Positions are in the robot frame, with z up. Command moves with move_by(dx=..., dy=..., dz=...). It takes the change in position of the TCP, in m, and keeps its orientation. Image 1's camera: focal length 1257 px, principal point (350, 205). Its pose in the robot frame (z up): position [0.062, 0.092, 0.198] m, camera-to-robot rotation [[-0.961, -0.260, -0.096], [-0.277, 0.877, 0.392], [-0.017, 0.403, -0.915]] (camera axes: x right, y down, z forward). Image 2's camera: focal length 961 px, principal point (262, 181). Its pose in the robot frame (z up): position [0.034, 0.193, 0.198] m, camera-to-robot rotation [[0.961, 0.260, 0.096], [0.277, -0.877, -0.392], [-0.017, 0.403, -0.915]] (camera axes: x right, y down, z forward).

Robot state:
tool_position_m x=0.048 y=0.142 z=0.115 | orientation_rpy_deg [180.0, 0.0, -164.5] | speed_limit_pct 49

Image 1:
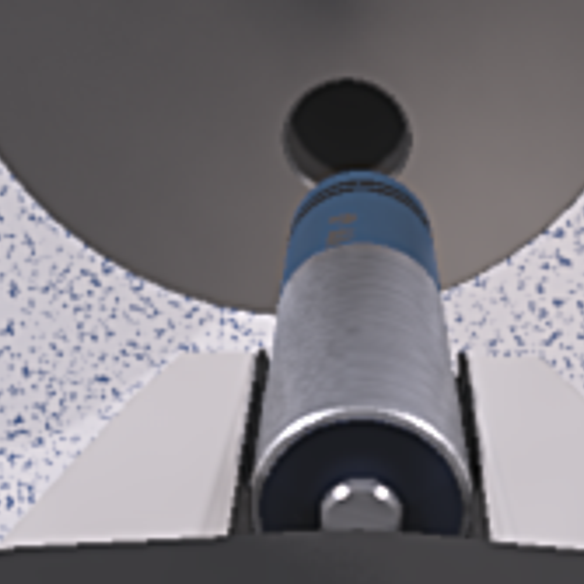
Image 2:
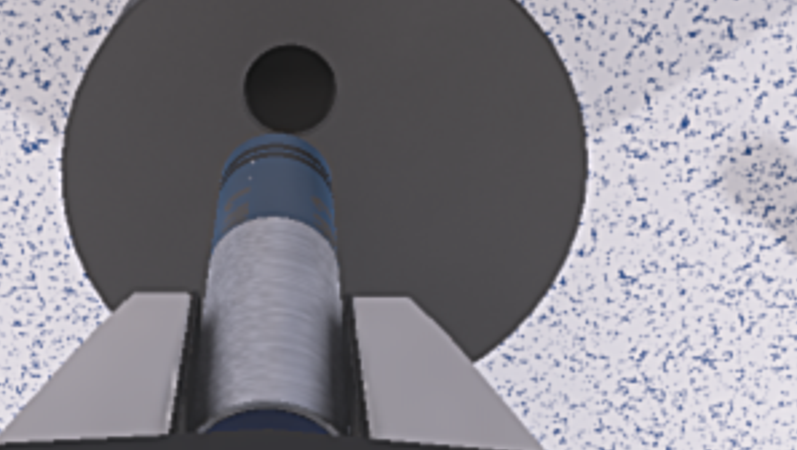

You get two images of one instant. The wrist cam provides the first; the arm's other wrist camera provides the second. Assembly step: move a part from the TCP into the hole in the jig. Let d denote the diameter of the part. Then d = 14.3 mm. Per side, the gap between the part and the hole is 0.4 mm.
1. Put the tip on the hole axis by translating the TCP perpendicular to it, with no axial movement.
move_by(dx=0.001, dy=0.002, dz=0.000)
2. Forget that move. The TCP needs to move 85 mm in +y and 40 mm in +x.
move_by(dx=0.040, dy=0.085, dz=0.000)
